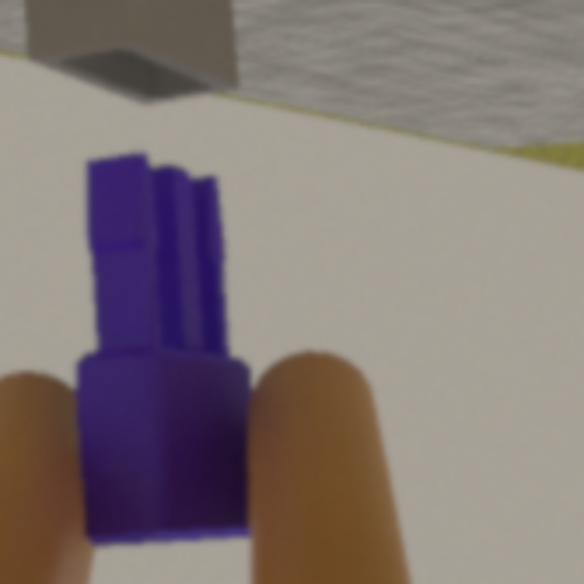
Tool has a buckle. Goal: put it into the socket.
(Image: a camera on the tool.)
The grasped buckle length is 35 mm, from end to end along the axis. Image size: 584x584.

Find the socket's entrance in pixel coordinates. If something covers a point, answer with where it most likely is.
(138, 75)
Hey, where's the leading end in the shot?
(153, 169)
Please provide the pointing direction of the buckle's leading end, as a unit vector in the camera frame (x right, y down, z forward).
[-0.05, -0.99, 0.12]
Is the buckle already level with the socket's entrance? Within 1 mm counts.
no
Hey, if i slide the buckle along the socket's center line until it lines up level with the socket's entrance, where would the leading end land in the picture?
(147, 80)
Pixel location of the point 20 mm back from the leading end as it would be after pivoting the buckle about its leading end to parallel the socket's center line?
(166, 378)
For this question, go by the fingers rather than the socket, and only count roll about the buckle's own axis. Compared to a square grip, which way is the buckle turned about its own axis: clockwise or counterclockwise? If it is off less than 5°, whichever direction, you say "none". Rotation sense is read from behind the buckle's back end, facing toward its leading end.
counterclockwise
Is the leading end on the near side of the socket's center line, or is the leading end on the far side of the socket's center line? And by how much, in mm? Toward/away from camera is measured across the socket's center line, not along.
far side, 2.2 mm
